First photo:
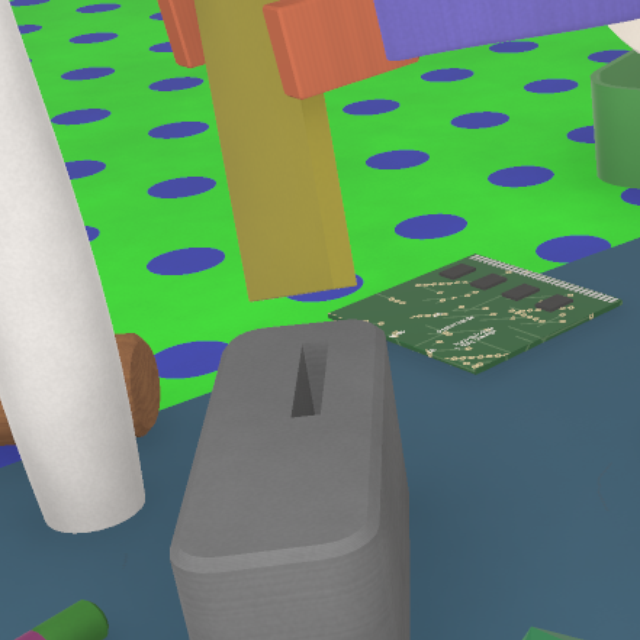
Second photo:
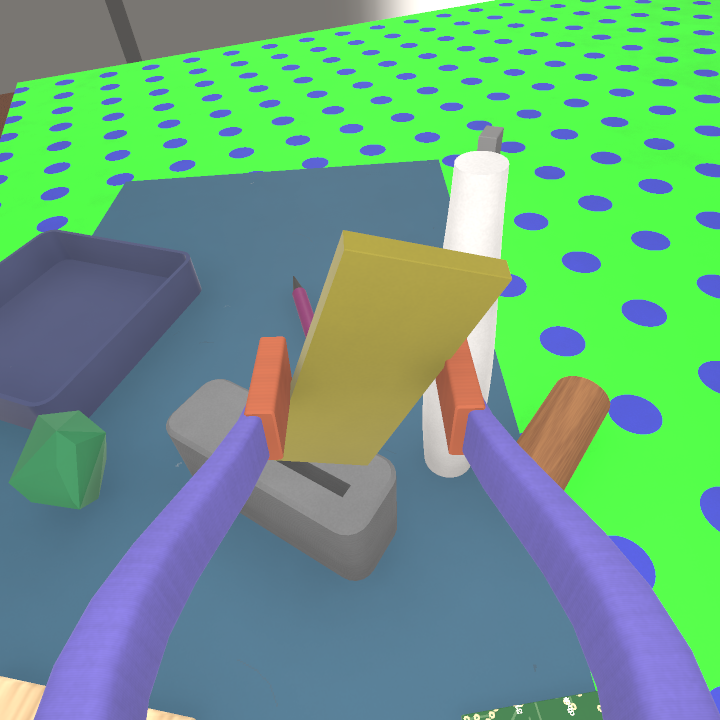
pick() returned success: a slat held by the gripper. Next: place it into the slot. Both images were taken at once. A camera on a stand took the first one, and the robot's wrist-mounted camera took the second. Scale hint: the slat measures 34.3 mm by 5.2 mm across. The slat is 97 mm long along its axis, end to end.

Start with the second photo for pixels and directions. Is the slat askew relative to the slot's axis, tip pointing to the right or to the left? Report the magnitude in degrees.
Left, 17°
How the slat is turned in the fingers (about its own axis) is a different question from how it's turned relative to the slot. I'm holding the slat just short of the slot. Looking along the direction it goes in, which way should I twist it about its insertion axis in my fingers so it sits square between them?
Clockwise
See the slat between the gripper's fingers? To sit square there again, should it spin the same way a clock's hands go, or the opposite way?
It should spin the same way as a clock's hands, by 2°.
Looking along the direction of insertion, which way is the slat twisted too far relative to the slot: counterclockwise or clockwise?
counterclockwise
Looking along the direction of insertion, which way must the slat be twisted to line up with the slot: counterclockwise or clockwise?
clockwise
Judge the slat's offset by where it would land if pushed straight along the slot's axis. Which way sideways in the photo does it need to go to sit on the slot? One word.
left
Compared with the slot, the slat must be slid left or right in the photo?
Left
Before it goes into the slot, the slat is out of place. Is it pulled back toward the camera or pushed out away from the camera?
Pulled back
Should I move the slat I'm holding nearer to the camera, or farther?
I should move it farther.
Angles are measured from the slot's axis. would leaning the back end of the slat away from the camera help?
yes
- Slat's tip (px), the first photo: [301, 294]
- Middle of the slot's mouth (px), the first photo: [310, 377]
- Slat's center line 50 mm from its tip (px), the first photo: [256, 45]
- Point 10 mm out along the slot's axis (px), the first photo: [302, 332]
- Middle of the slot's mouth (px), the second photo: [307, 470]
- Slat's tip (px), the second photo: [319, 455]
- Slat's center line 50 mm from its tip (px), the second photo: [360, 381]
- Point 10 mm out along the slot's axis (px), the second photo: [303, 454]
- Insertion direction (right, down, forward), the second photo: [0.06, 0.69, 0.72]
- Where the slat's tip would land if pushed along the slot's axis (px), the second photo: [324, 479]
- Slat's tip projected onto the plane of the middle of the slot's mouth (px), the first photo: [313, 361]
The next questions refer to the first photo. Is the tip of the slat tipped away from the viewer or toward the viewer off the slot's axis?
Toward
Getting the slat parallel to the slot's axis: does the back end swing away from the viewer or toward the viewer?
Toward
